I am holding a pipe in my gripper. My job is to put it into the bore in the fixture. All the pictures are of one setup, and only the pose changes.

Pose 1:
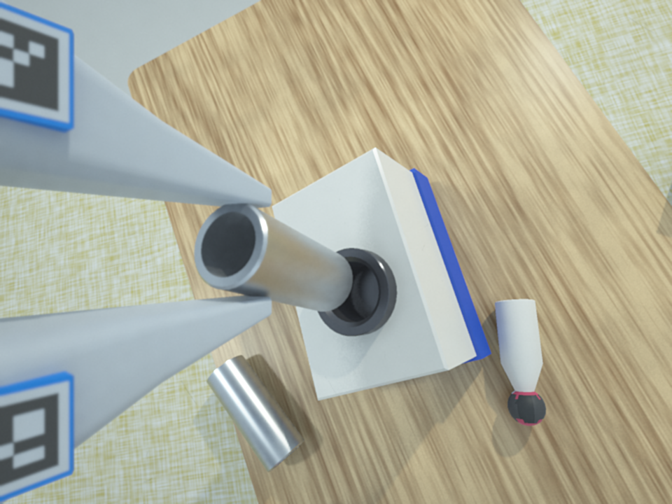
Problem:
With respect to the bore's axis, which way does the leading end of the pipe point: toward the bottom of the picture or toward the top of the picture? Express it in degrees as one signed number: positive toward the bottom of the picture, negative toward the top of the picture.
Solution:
7.8
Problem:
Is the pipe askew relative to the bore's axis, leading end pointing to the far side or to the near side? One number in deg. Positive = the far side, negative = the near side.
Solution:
7.8
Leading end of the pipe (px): (324, 280)
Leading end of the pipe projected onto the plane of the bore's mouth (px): (346, 282)
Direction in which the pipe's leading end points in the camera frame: [0.41, 0.23, 0.88]

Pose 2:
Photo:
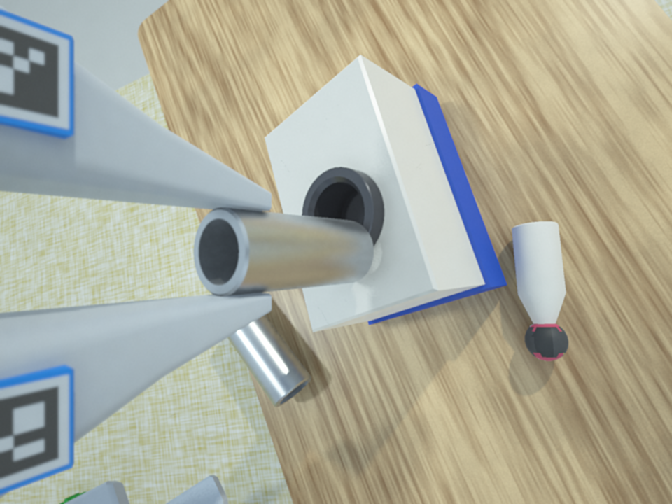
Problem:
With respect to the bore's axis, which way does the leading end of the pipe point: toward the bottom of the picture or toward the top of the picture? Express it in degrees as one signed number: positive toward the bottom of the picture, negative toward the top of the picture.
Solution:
-0.4
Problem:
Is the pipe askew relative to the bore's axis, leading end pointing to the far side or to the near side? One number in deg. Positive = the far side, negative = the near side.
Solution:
2.9
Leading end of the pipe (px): (347, 251)
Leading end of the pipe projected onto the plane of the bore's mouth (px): (348, 252)
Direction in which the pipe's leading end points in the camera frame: [0.61, 0.00, 0.79]

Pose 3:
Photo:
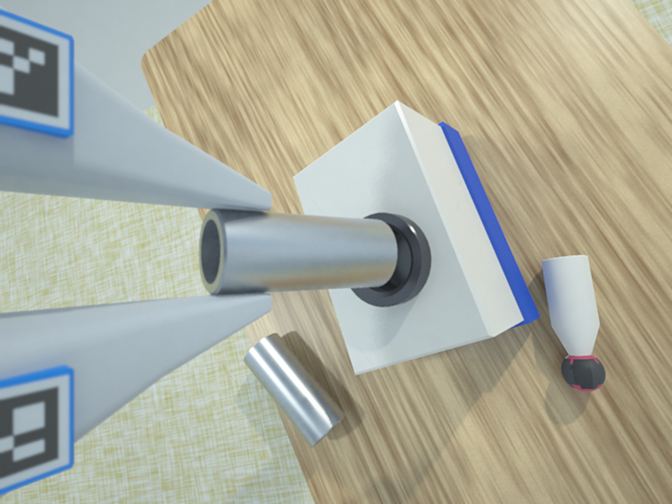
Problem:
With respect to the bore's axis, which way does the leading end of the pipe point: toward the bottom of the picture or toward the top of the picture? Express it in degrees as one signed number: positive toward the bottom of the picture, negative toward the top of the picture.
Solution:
0.8
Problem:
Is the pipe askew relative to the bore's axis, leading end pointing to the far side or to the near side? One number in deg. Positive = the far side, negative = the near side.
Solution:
-17.9
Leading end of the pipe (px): (374, 253)
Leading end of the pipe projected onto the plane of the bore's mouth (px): (394, 253)
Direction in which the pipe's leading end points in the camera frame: [0.83, 0.01, 0.56]

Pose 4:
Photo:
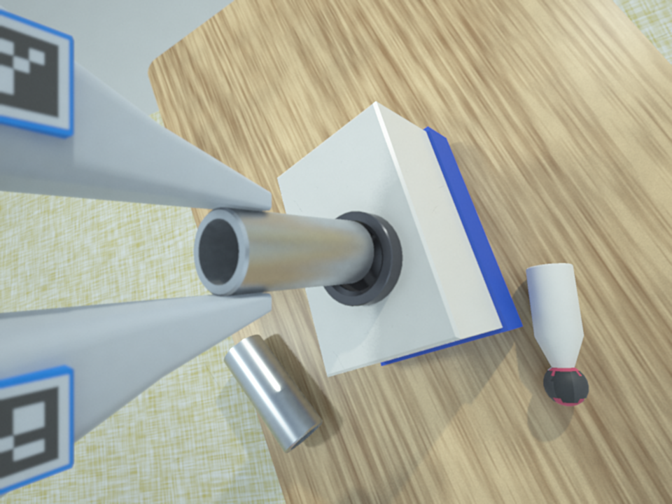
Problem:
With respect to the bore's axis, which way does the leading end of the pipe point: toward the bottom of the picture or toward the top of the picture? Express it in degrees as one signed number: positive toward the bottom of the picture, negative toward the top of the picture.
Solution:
-3.1
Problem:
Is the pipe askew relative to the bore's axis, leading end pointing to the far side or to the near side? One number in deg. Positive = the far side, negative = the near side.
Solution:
2.5
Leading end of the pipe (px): (347, 251)
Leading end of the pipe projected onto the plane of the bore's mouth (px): (354, 252)
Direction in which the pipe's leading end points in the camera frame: [0.61, 0.00, 0.79]

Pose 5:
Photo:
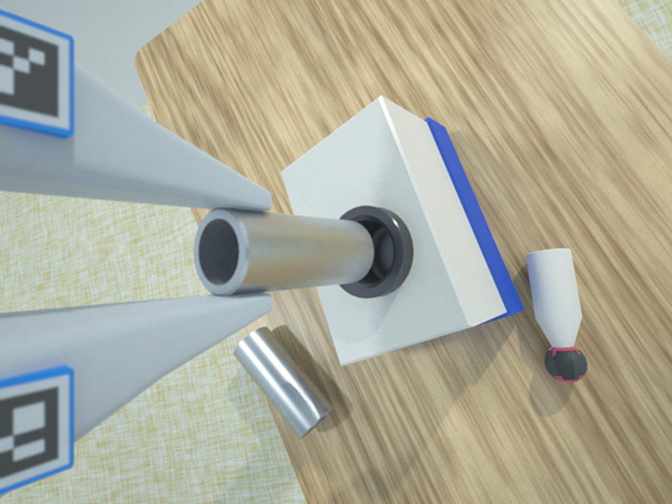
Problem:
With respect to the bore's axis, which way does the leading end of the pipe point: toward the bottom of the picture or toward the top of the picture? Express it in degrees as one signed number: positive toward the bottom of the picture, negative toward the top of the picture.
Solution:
0.0
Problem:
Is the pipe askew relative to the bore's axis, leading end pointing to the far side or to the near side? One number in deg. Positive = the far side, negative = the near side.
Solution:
0.0
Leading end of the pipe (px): (347, 251)
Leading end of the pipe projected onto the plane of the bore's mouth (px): (362, 251)
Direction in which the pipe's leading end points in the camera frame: [0.61, 0.00, 0.79]

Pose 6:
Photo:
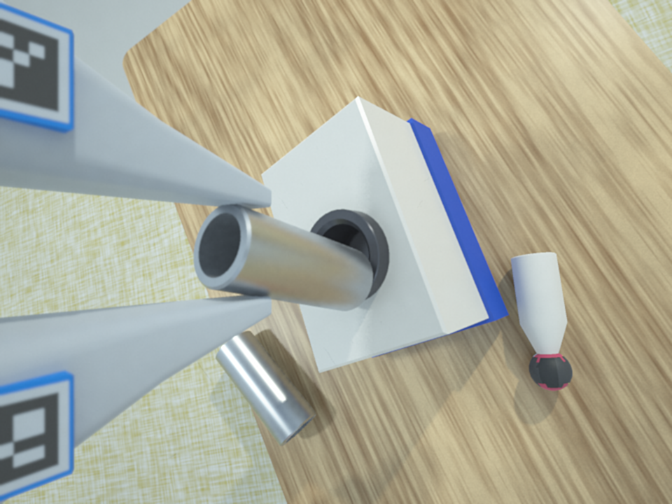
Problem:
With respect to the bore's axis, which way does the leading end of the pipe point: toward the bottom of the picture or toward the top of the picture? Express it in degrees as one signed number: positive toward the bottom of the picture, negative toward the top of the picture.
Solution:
12.1
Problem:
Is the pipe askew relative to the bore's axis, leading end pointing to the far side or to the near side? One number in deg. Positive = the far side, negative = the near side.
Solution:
1.4
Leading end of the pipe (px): (345, 279)
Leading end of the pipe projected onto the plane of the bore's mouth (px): (350, 279)
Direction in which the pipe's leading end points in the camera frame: [0.60, 0.21, 0.77]

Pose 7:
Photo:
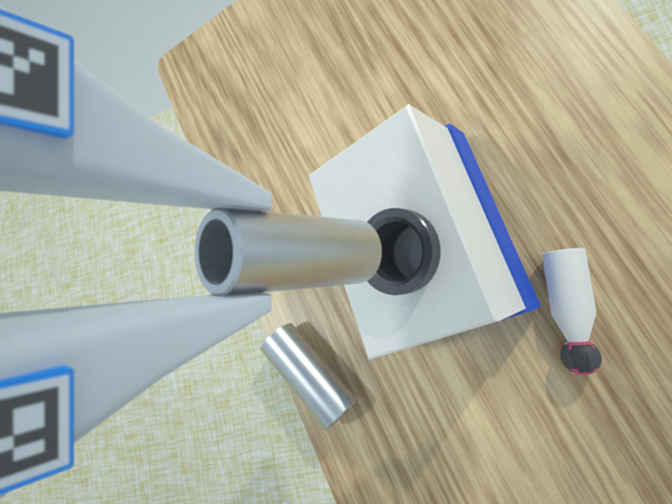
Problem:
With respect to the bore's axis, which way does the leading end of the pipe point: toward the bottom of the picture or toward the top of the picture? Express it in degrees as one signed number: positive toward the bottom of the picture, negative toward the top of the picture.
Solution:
-0.1
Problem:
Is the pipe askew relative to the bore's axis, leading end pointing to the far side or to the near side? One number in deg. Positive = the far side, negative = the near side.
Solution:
-5.4
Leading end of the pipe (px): (355, 251)
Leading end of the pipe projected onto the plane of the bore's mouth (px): (391, 251)
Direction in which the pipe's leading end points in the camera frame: [0.68, 0.00, 0.73]

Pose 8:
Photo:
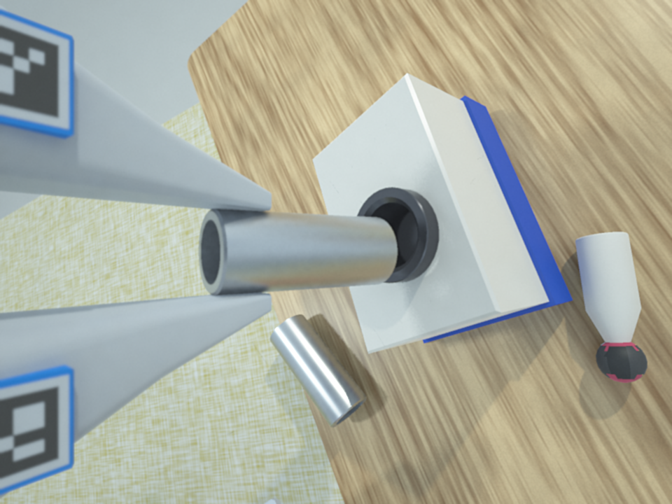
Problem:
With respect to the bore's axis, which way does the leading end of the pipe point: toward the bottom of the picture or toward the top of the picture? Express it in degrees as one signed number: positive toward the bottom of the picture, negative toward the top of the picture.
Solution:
-0.7
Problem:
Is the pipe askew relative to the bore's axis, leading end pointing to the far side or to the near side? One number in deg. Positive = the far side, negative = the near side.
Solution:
-8.8
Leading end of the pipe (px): (374, 251)
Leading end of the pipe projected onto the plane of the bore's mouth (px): (398, 251)
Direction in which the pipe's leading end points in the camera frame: [0.82, -0.01, 0.57]
